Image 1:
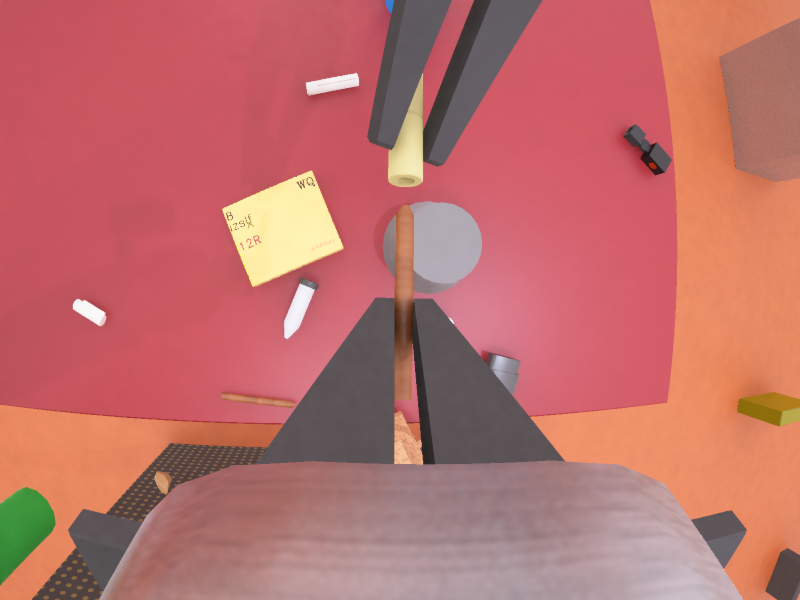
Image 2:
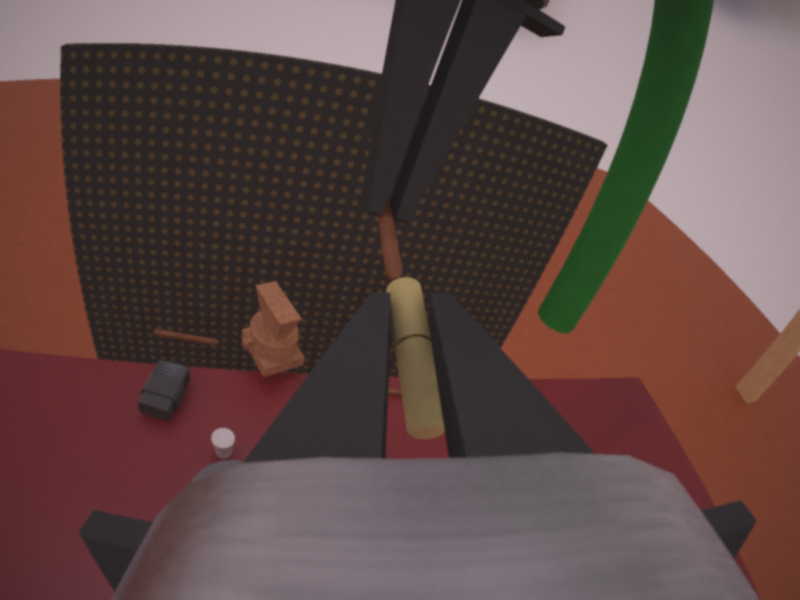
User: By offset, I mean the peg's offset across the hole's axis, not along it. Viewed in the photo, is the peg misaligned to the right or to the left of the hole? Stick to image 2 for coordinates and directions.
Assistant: Left

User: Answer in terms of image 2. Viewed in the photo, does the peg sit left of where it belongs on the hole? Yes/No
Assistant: Yes

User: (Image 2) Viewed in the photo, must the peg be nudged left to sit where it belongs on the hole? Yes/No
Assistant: No

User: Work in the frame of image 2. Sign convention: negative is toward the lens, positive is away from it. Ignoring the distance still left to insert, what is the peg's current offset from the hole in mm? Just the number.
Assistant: 3.7

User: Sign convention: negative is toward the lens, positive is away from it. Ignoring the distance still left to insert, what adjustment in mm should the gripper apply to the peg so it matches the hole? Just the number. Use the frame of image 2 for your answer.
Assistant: -3.7
